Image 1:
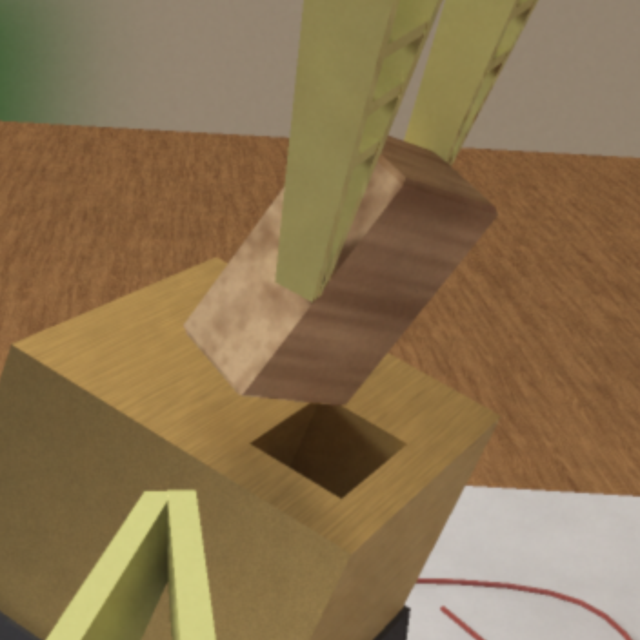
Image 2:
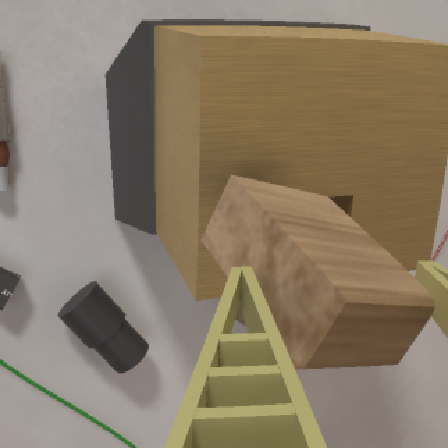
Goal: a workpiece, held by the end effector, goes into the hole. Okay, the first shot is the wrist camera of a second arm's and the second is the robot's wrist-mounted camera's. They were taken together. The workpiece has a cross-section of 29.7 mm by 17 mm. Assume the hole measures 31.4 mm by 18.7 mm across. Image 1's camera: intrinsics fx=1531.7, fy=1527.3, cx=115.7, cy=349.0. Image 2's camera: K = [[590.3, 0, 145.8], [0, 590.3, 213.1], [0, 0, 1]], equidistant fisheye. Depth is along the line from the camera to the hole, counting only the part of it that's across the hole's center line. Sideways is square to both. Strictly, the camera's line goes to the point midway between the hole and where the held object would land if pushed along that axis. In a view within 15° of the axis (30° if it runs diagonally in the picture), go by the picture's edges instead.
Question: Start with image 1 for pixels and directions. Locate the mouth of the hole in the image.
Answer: (331, 443)
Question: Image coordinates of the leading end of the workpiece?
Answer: (263, 370)
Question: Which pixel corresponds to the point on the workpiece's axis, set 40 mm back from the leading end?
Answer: (407, 182)
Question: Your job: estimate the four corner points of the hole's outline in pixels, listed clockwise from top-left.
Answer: (249, 443), (322, 394), (407, 444), (341, 499)
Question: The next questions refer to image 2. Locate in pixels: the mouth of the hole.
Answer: (300, 231)
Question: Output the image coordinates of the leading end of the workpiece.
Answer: (265, 215)
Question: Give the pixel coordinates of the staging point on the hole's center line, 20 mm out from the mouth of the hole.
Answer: (335, 261)
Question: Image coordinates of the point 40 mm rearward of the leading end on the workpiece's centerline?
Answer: (364, 324)
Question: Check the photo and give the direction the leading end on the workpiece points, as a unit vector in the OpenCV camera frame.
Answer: [-0.34, -0.52, 0.79]
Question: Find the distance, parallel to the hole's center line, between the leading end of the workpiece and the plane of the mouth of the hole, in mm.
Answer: 14.4 mm
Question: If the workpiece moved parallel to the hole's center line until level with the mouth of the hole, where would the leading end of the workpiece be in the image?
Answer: (243, 195)
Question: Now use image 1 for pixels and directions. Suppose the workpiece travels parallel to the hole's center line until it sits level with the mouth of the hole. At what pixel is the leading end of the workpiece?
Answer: (233, 439)
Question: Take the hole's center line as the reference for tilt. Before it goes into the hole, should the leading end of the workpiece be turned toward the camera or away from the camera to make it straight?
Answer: away
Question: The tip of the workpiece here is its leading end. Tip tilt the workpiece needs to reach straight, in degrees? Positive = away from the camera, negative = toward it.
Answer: +5°
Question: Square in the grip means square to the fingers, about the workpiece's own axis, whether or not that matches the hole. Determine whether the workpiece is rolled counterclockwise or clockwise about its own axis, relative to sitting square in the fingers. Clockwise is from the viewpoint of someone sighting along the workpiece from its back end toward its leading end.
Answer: clockwise
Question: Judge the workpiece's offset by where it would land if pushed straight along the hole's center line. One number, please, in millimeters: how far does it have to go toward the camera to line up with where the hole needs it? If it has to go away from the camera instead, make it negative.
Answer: -13.7 mm
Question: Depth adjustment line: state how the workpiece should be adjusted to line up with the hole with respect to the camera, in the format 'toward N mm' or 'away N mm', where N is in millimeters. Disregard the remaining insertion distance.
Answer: away 13.7 mm
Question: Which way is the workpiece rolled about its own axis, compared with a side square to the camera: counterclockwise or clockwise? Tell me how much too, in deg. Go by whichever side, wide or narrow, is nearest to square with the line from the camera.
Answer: clockwise, 31 degrees
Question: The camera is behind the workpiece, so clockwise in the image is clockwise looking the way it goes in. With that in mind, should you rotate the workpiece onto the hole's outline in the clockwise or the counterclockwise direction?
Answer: Rotate it in the counterclockwise direction.
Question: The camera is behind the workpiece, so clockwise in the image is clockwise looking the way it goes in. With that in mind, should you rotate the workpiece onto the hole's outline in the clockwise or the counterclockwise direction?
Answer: Rotate it in the counterclockwise direction.
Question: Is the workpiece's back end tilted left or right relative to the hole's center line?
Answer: right
